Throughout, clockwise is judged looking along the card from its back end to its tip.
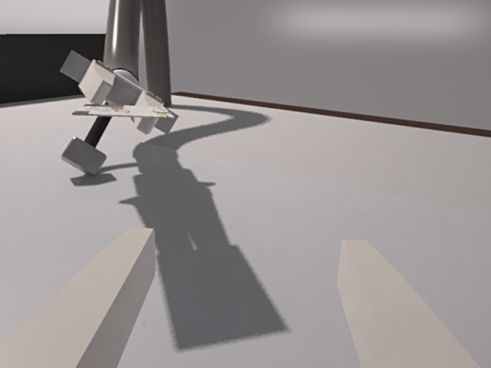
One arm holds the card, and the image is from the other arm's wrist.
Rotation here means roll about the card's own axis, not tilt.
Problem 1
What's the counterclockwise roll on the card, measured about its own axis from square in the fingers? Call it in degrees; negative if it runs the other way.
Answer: -30
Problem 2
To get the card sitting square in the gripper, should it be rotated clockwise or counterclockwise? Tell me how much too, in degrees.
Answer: counterclockwise, 30°
